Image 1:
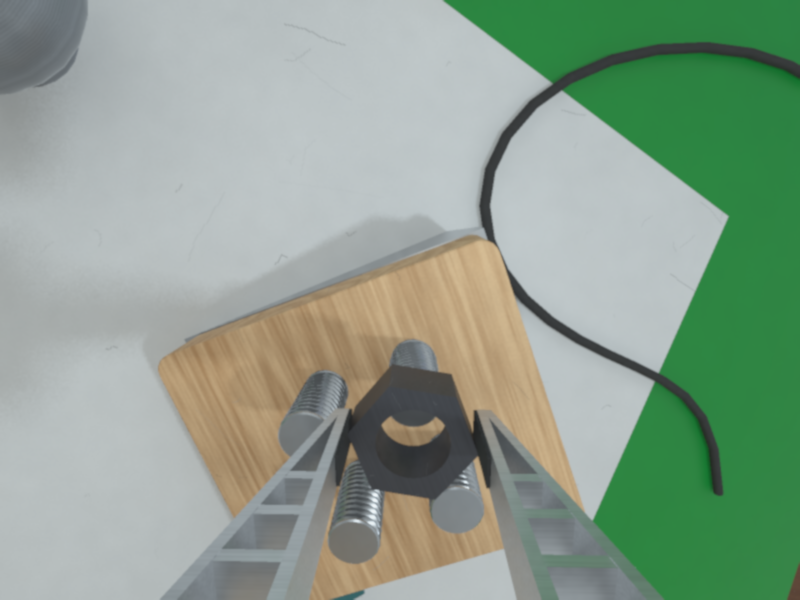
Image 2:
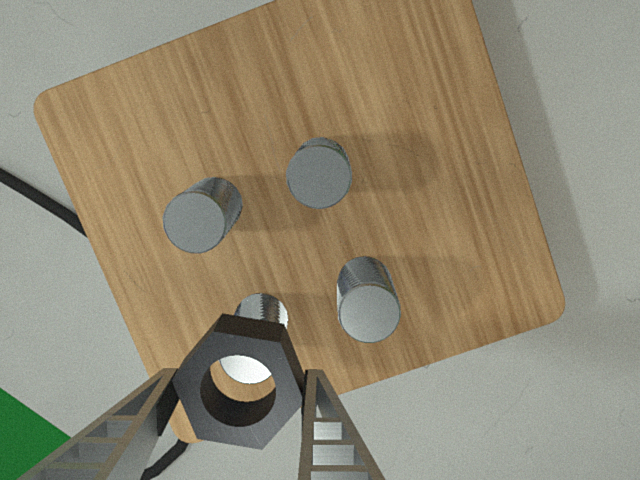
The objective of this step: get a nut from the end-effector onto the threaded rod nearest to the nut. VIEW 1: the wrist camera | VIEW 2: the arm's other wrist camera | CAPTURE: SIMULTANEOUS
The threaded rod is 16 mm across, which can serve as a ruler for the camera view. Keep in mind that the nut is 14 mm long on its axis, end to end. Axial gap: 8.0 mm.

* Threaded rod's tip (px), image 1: (413, 402)
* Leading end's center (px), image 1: (413, 415)
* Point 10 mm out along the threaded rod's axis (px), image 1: (413, 420)
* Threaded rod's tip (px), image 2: (248, 356)
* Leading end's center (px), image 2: (245, 368)
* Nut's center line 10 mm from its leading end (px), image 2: (240, 385)
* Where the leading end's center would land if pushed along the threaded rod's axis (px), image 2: (249, 356)
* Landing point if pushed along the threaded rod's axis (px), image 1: (413, 401)
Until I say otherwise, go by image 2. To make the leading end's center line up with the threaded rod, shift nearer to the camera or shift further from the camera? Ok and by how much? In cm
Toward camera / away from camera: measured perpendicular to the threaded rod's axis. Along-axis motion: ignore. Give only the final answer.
0.01 cm nearer
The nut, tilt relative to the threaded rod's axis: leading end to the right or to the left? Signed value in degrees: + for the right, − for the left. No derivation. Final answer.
0.0
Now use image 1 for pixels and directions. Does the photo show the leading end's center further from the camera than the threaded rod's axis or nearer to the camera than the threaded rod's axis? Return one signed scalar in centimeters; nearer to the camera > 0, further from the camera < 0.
0.02
